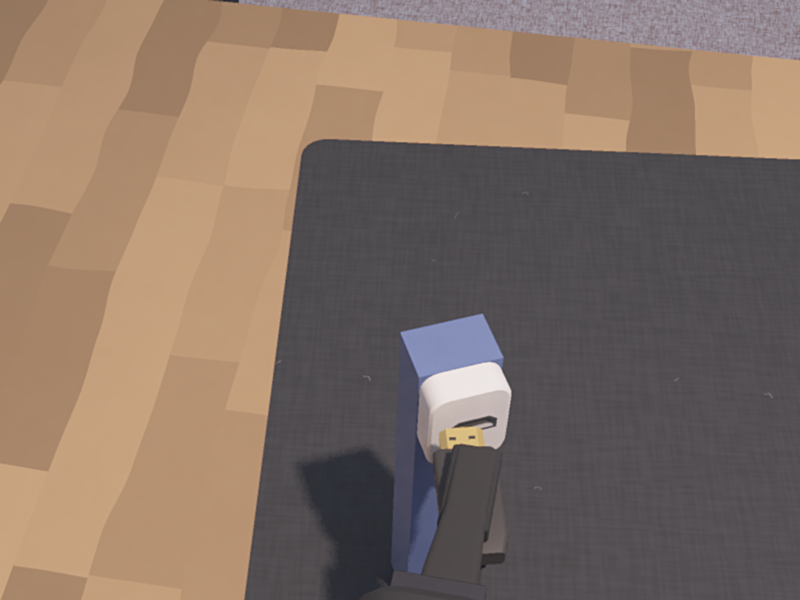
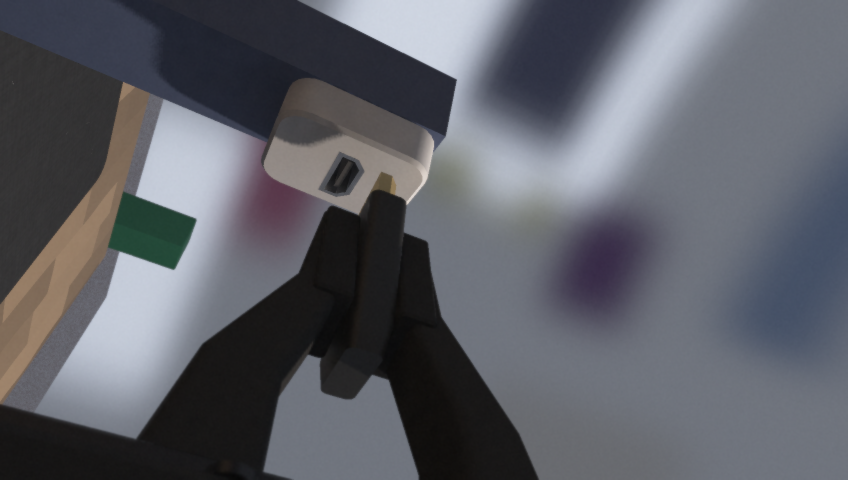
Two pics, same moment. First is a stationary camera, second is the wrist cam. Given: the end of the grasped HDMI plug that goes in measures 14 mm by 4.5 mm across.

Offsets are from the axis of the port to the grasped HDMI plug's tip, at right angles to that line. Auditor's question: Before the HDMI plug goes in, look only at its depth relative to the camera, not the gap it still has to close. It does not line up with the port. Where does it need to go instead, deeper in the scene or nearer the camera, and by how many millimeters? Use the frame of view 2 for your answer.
Deeper in the scene, 5.5 mm
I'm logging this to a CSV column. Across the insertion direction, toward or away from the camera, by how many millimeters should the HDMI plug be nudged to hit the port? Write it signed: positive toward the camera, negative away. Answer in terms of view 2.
-5.5
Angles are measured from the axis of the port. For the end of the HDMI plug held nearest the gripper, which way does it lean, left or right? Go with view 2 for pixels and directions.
right
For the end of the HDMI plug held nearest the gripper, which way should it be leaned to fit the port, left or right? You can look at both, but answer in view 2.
left
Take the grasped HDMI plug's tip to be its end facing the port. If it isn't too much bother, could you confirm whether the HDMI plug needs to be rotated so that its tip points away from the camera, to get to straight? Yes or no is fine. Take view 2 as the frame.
No
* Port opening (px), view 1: (473, 425)
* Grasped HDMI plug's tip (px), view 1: (460, 431)
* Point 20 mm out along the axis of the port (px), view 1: (494, 474)
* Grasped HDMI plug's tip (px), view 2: (378, 196)
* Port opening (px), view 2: (342, 177)
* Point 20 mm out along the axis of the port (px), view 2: (321, 246)
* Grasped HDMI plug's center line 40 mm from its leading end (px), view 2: (355, 340)
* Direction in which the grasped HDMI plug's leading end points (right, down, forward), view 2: [0.05, -0.70, 0.71]
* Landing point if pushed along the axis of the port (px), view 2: (384, 174)
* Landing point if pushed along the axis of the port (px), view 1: (454, 416)
